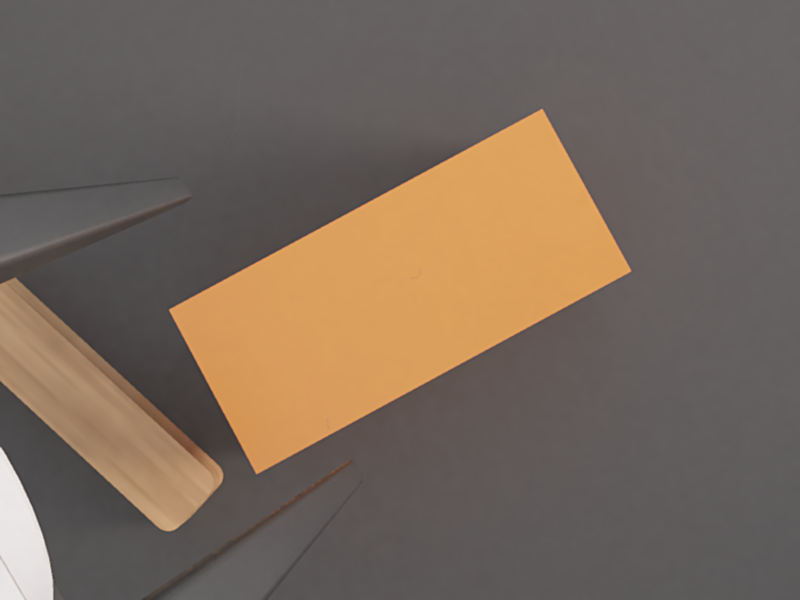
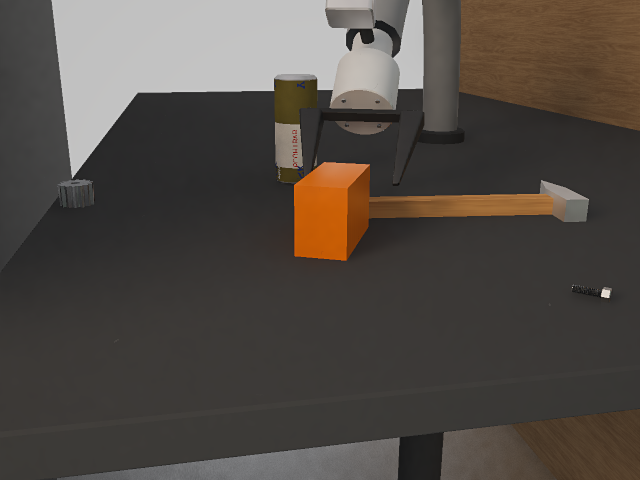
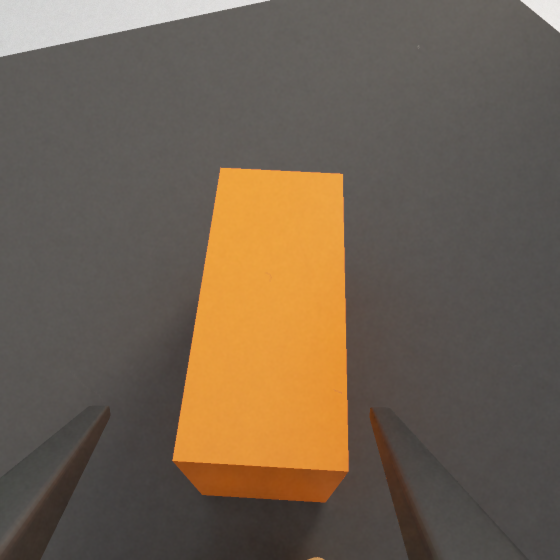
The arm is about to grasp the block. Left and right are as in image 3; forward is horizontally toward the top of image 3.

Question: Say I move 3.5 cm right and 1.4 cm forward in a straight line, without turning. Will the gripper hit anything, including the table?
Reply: Yes
